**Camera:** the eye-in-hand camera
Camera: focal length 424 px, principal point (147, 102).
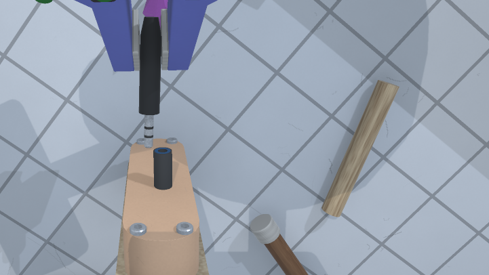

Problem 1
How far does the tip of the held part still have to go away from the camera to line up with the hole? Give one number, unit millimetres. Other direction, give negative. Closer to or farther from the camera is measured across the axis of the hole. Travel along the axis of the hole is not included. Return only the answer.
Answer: -0.4
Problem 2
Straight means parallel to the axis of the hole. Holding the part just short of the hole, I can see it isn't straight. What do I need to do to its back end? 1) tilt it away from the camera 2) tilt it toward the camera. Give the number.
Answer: 2
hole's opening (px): (162, 150)
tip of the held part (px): (148, 147)
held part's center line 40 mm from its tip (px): (150, 44)
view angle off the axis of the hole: 68 deg
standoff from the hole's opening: 1.5 mm
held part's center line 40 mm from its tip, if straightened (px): (145, 44)
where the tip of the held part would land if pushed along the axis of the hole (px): (148, 150)
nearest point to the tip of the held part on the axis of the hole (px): (162, 147)
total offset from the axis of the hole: 5.5 mm
